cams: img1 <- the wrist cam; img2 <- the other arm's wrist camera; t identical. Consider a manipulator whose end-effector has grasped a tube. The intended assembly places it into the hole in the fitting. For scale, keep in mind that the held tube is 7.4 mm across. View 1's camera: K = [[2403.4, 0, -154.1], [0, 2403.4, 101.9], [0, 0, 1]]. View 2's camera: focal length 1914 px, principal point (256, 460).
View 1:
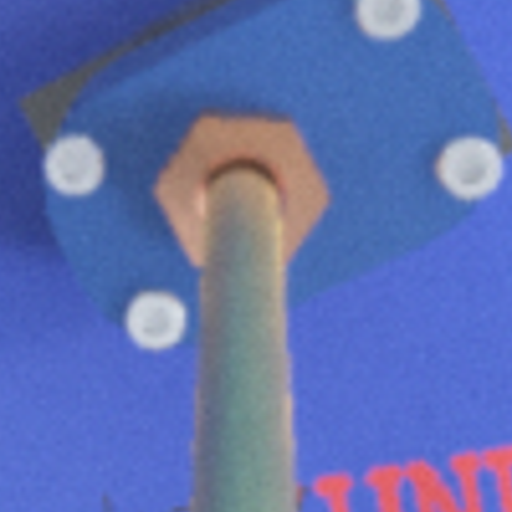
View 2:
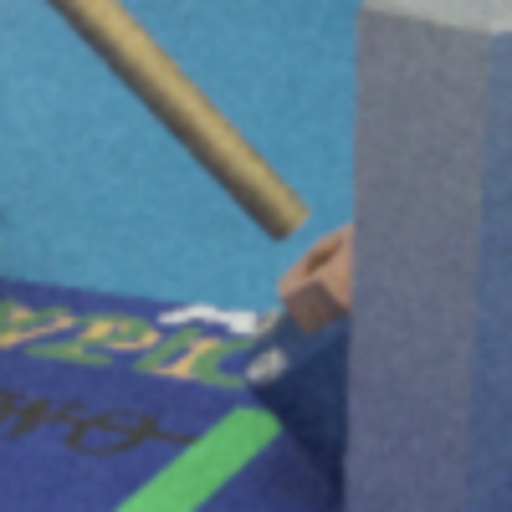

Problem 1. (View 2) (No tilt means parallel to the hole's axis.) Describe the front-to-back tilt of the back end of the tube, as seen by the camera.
Leaning toward the camera
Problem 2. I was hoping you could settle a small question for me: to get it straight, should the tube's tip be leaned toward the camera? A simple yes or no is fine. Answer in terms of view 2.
Yes
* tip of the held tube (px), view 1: (241, 206)
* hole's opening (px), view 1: (241, 194)
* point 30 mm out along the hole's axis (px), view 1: (242, 253)
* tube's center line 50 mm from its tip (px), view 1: (242, 382)
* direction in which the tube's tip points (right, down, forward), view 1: [0.16, -0.24, 0.96]
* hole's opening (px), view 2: (318, 258)
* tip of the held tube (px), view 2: (290, 224)
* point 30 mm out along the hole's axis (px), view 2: (192, 103)
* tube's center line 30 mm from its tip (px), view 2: (154, 78)
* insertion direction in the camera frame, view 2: [0.62, 0.72, 0.31]
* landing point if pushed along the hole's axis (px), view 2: (318, 258)
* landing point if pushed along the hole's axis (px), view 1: (241, 194)
